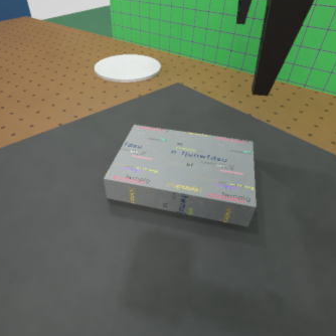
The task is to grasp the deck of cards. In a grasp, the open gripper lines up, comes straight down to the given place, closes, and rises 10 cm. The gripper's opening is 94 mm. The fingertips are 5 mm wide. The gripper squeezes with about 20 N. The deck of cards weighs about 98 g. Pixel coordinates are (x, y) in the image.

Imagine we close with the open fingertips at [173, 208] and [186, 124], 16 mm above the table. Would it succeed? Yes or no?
Yes
